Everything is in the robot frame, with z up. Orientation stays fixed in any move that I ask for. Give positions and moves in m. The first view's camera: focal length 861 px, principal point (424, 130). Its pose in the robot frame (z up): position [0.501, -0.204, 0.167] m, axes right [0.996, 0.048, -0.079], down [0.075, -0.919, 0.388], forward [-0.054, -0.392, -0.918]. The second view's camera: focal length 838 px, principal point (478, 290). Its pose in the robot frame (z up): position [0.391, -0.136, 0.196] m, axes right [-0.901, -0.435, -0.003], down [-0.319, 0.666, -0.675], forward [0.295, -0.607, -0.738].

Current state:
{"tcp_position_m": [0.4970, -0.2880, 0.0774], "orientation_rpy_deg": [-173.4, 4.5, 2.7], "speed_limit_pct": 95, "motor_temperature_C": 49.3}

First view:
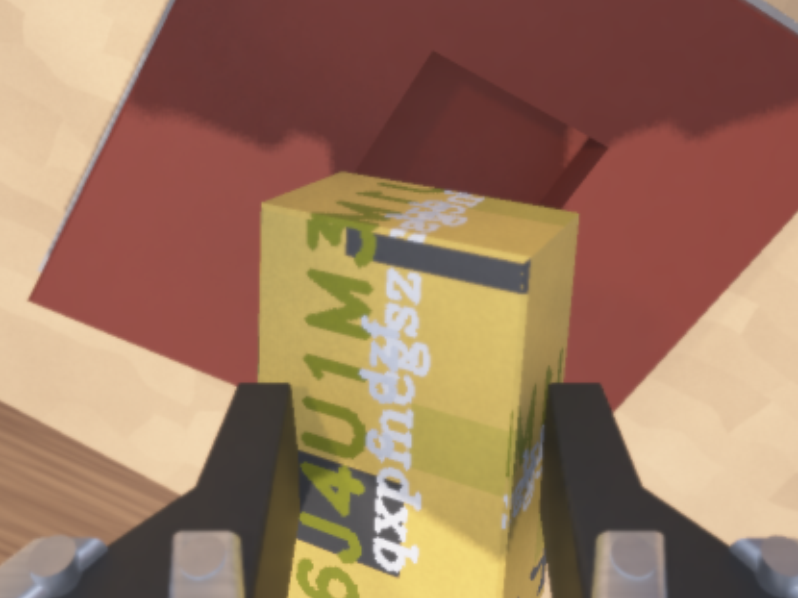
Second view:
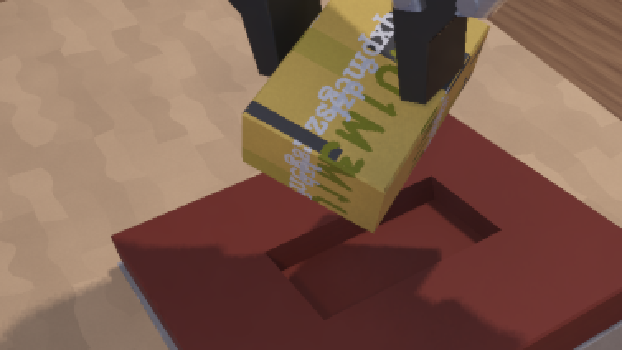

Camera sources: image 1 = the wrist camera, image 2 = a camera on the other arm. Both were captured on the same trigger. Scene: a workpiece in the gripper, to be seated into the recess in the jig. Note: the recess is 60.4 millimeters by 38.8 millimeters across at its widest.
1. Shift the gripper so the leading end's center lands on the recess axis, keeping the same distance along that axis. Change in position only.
[0.0009, 0.0009, 0.0000]

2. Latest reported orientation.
[-173.4, 4.5, 2.7]

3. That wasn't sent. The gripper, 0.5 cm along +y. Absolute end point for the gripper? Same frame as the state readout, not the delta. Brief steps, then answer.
Now at [0.4970, -0.2880, 0.0774]
Move by [0.0000, 0.0050, 0.0000]
x: 0.4970 + 0.0000 = 0.4970
y: -0.2880 + 0.0050 = -0.2830
z: 0.0774 + 0.0000 = 0.0774
So: [0.4970, -0.2830, 0.0774]
